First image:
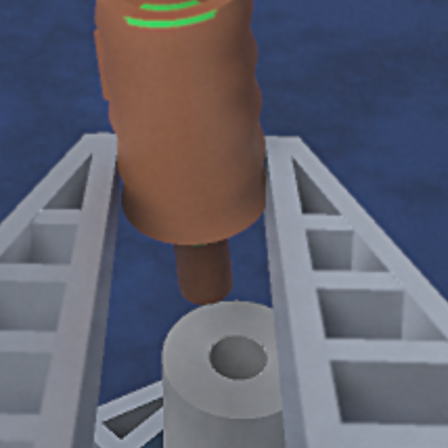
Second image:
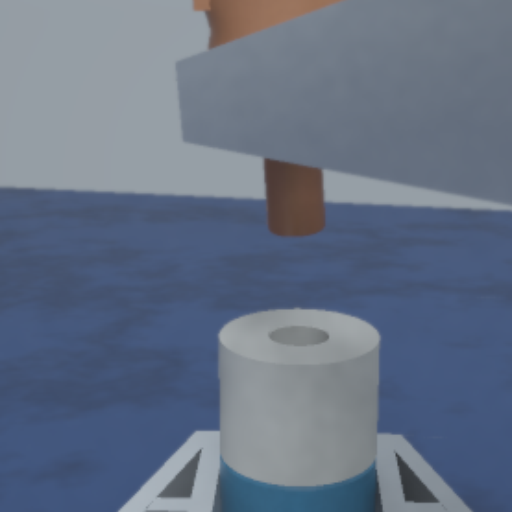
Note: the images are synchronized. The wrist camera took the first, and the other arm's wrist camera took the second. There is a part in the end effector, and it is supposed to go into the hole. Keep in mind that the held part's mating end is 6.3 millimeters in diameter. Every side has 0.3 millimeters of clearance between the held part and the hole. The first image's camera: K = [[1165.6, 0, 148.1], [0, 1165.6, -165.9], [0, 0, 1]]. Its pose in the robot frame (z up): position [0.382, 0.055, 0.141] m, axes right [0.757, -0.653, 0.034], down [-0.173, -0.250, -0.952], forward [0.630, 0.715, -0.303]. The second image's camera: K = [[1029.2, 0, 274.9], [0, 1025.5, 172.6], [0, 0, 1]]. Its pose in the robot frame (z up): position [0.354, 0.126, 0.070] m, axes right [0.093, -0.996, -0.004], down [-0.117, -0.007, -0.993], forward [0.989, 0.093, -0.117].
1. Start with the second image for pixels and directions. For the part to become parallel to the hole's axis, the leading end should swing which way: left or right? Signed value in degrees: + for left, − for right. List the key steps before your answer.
Leading end at (296, 228)
20 mm back along its center line: (285, 43)
If it were straight, that would be at (298, 42)
The difference has a component of 12.6 px left
At about 9.68 px/mm, that's 12.6 / 9.68 = 1.3 mm
Its back end leans asin(1.3 / 20) = 4° that way, so its leading end points right
So: 4

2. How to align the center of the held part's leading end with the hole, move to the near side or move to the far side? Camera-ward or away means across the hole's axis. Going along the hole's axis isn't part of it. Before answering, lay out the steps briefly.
The second image: leading end at (296, 228), hole at (299, 334)
The first image: leading end at (206, 286), hole at (237, 356)
Let g be the gap along the axis, d the offset away from the second image's camera, and s the offset to the right in the second image
s ≈ -0.4 mm
In the second image it looks 11.4 mm out along the axis: 0.94 g + 0.35 d = 11.4
In the first image it looks -3.8 mm across the axis (right is positive): 0.65 d + 0.76 s = -3.8
Solving: g = 14.1 mm, d = -5.4 mm
So: far side

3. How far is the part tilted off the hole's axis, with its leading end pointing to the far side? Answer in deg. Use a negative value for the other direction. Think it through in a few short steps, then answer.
If it were straight, the part would be seen about 76° from end-on
It's seen about 72° from end-on
Its back end leans 76 - 72 = 4° to the near side, so its leading end points to the far side
So: 4
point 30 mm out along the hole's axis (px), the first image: (241, 151)
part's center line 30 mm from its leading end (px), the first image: (180, 62)
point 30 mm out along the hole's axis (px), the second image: (301, 76)
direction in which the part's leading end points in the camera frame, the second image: [0.06, 0.96, 0.26]
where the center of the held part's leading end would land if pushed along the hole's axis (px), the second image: (295, 351)
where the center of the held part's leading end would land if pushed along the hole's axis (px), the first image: (205, 379)

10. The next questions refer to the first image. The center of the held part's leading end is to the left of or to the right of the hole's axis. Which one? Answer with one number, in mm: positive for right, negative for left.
-3.8
